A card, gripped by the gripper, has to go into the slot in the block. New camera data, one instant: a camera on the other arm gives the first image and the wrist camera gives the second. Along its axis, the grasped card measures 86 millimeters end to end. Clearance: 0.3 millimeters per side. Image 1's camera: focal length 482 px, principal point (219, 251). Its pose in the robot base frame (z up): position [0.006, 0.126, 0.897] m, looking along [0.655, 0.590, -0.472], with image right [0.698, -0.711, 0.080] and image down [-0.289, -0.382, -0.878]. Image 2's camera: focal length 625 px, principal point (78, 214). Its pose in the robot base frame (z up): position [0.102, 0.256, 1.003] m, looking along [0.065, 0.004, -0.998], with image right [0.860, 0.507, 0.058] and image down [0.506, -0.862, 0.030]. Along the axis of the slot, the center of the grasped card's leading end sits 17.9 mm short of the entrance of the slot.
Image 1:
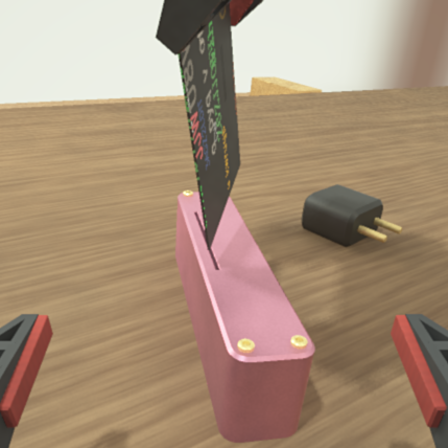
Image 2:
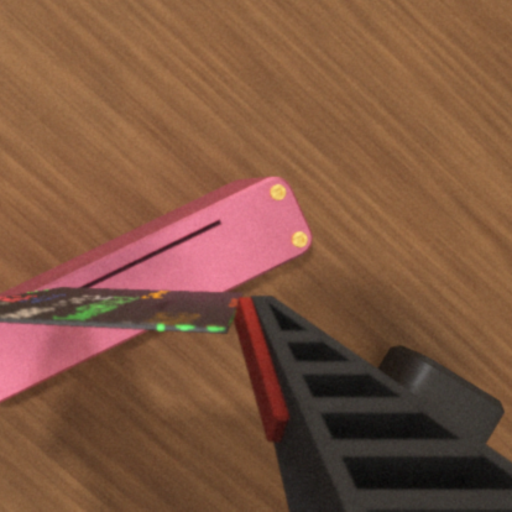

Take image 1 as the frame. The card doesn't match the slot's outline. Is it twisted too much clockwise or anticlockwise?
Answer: clockwise
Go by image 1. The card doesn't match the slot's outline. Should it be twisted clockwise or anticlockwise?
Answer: anticlockwise
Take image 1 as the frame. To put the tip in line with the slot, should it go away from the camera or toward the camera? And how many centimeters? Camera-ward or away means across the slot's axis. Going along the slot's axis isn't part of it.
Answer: Away, 0.36 cm
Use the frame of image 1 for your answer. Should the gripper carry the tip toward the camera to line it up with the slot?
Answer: No
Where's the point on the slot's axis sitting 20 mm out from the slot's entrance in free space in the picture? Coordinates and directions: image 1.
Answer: (208, 194)
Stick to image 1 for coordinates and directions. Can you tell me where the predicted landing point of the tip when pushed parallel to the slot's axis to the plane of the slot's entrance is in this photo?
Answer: (222, 242)
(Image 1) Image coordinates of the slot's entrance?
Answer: (205, 237)
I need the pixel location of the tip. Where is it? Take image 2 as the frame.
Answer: (148, 291)
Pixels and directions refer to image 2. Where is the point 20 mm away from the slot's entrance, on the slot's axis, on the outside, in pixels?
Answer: (156, 265)
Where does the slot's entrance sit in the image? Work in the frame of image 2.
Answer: (144, 258)
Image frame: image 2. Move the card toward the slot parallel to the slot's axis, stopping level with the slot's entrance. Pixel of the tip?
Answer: (138, 282)
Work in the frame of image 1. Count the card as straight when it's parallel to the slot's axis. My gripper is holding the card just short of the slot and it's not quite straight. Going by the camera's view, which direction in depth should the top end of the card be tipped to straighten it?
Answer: Away from the camera
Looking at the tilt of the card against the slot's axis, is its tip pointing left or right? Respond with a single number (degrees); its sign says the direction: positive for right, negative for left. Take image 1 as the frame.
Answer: 9
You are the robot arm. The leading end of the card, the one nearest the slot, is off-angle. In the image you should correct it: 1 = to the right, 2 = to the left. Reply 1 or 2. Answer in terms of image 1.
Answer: 2
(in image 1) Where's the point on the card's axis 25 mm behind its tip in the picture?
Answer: (220, 152)
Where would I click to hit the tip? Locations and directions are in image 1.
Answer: (225, 203)
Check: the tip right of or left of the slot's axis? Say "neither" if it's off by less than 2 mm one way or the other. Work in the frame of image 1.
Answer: Right
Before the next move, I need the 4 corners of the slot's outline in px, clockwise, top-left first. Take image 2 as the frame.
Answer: (69, 292), (217, 221), (219, 225), (72, 296)
